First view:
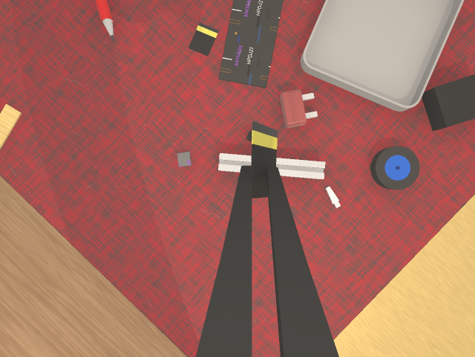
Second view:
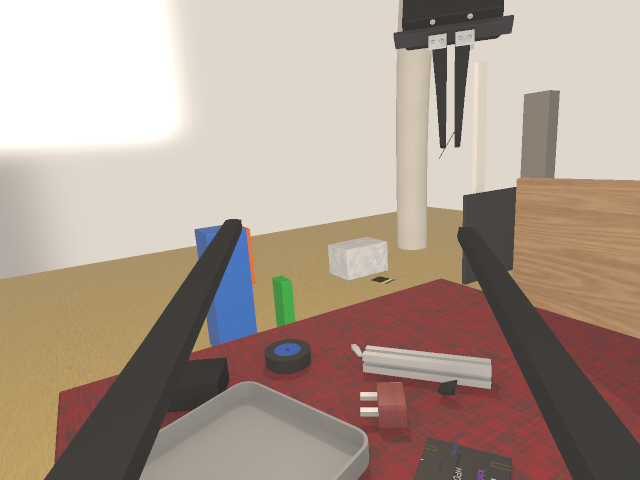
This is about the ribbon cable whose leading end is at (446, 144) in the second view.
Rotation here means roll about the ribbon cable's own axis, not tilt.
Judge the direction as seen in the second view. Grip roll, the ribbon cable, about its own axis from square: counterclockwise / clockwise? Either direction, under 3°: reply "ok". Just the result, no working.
Clockwise
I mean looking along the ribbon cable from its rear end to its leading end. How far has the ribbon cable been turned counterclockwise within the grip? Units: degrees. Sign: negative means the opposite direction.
30
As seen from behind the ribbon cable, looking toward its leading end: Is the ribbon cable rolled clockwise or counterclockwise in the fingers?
Counterclockwise
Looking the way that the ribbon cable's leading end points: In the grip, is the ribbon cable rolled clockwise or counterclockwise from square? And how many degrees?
Counterclockwise, 30°
